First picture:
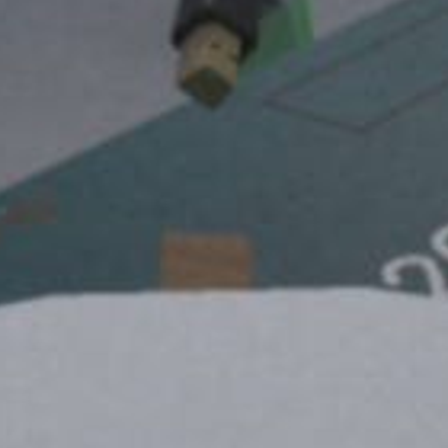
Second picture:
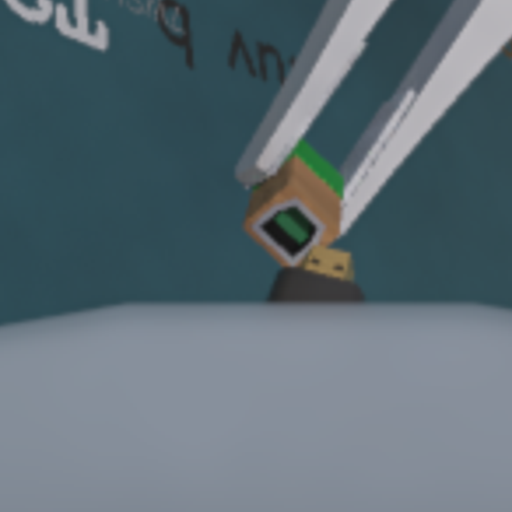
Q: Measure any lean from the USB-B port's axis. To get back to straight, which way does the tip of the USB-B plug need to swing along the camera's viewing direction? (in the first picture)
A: Away from the camera
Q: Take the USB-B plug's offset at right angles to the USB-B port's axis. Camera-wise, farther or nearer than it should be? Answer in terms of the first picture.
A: Nearer
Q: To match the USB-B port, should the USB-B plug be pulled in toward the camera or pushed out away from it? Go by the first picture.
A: Pushed out
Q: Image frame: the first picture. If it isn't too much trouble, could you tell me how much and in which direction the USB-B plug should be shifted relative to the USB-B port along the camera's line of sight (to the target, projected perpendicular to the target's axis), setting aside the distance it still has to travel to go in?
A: 10.2 mm away from the camera
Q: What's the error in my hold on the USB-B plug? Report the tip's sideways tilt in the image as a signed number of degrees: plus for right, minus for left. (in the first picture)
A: -4.8°
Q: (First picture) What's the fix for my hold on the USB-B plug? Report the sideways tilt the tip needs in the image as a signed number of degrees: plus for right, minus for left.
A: 4.8°
